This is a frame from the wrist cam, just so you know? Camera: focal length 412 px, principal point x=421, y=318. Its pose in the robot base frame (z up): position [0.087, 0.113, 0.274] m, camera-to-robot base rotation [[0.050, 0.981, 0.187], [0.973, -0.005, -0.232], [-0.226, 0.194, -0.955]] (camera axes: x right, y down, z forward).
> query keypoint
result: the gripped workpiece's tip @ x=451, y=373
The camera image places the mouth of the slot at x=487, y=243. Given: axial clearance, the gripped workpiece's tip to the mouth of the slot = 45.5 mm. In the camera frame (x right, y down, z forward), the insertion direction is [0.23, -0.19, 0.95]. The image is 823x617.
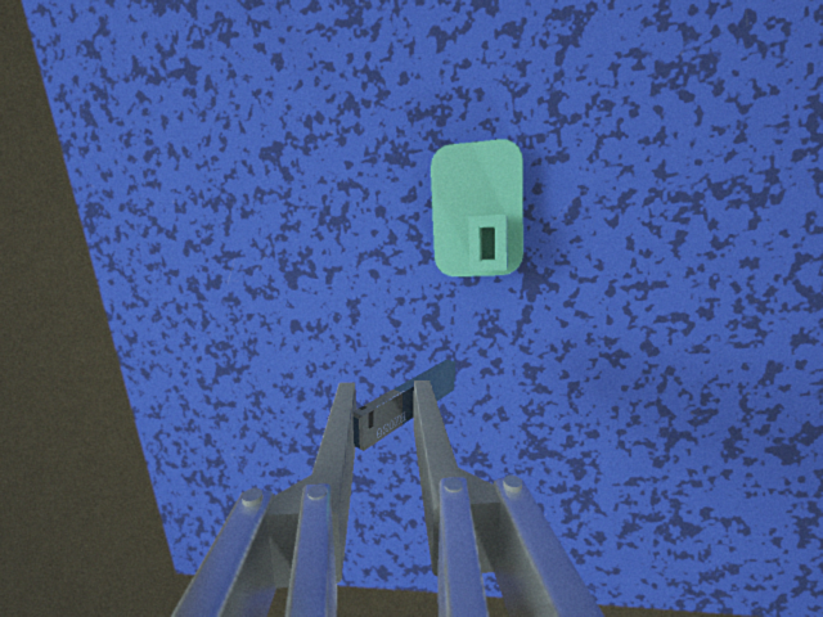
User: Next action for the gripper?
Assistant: Swing the gripped workpiece's tail end 25° to the right and 5° toward the top of the picture, pivoting on its leading end. Roll it 7° anticlockwise, as seen from its tail end. Move the gripped workpiece 11.2 mm to the right and 58.3 mm toward the top of the picture. Then guide it straight in.
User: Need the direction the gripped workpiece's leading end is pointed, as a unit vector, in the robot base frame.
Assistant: [-0.07, 0.42, -0.90]
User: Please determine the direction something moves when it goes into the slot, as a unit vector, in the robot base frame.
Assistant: [0.00, 0.00, -1.00]
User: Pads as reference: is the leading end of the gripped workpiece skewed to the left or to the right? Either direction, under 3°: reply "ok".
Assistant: right
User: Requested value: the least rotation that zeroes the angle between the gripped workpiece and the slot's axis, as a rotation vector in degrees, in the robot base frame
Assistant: [-25, -4, 0]
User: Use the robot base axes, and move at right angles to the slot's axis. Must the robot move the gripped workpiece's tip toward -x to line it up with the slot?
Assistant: yes
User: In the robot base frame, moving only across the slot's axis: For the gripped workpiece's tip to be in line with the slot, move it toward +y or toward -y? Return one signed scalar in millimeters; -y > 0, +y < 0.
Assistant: -14.2
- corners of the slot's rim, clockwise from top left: x=479, y=227, x=494, y=226, x=495, y=259, x=480, y=260
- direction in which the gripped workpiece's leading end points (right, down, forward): [0.61, -0.24, 0.75]
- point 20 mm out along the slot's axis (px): x=484, y=244
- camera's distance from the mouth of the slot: 22.6 cm
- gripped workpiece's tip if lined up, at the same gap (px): x=479, y=245
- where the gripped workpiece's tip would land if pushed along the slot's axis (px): x=464, y=347
